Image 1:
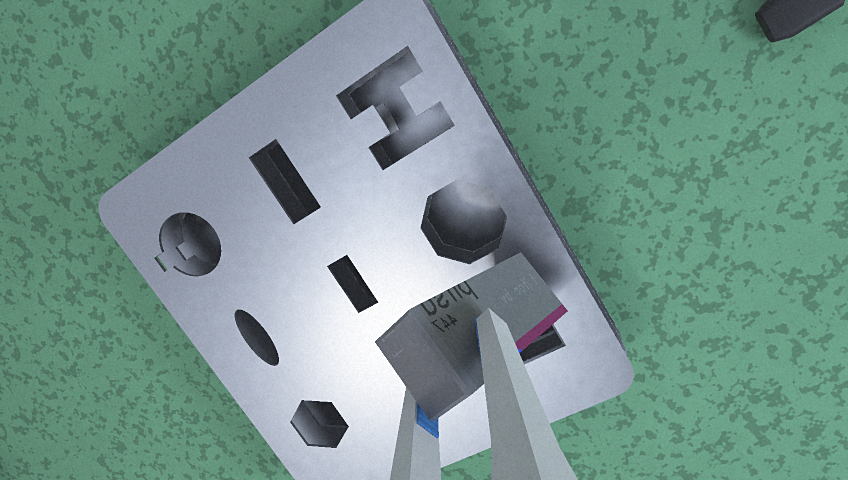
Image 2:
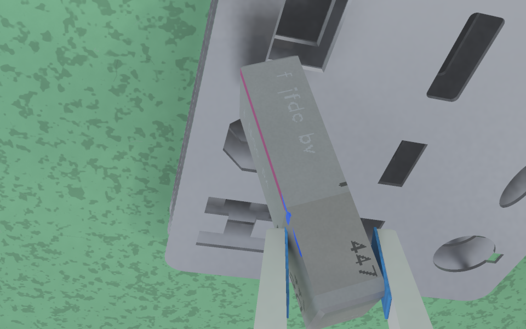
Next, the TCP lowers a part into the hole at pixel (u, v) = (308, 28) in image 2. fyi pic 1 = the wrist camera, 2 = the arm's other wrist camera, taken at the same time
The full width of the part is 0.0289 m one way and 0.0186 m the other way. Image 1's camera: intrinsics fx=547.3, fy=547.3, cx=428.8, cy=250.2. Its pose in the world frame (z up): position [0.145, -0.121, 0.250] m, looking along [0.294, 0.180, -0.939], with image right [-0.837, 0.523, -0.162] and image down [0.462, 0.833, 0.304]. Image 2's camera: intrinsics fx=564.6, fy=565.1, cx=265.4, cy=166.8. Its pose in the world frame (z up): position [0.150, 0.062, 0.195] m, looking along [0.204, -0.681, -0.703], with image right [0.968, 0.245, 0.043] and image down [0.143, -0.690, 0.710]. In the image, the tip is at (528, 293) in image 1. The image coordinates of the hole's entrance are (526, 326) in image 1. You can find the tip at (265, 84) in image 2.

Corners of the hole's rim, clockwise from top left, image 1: (488, 307), (529, 287), (563, 344), (522, 363)
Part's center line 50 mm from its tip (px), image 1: (467, 335)
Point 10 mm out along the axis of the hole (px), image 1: (526, 336)
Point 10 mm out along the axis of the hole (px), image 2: (311, 45)
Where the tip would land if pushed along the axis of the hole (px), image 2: (264, 64)
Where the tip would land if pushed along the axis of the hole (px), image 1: (528, 283)

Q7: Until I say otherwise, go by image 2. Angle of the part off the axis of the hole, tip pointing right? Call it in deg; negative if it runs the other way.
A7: -11

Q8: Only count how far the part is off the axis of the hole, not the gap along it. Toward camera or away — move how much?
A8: 11.9 mm toward the camera.

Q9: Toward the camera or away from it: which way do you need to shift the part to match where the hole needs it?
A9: Toward

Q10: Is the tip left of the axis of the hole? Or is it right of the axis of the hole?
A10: Left

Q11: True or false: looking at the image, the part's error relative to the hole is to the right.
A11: False

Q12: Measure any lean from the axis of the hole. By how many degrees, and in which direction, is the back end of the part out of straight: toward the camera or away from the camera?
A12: 21°, away from the camera

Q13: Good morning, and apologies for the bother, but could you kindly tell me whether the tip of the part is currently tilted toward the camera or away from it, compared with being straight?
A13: Toward

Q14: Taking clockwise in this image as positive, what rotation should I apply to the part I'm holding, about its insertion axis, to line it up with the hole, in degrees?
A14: +14°

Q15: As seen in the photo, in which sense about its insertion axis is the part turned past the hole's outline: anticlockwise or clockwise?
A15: anticlockwise
